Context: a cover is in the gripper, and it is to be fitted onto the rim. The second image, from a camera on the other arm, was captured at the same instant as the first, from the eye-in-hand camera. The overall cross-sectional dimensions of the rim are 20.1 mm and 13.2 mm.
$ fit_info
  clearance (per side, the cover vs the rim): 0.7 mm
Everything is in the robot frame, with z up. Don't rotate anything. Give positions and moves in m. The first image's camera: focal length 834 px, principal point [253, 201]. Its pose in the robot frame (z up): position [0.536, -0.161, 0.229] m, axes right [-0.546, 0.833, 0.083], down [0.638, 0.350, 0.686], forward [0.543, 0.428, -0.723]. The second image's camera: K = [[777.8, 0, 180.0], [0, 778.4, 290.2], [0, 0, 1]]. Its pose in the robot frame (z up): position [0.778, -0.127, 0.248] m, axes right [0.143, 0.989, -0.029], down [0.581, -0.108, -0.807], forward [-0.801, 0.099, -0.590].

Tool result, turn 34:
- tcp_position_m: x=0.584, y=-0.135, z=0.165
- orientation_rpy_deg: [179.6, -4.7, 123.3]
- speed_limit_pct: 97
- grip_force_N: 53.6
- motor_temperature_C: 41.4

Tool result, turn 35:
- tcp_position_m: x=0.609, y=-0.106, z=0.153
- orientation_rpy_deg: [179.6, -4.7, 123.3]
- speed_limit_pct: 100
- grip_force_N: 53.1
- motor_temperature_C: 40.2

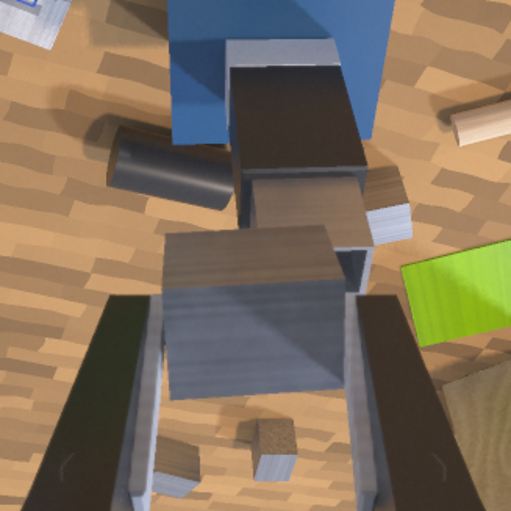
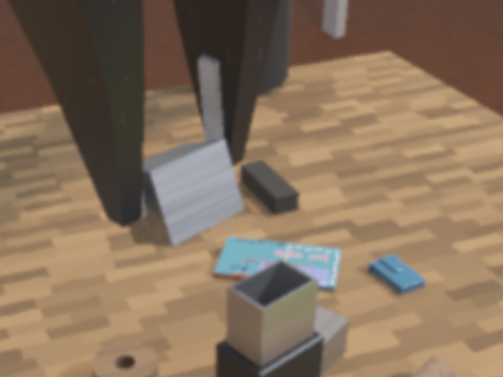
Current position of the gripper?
x=0.609, y=-0.106, z=0.153
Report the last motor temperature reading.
40.2 C
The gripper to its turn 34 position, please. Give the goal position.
x=0.584, y=-0.135, z=0.165
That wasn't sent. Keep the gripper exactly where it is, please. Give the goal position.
x=0.609, y=-0.106, z=0.153
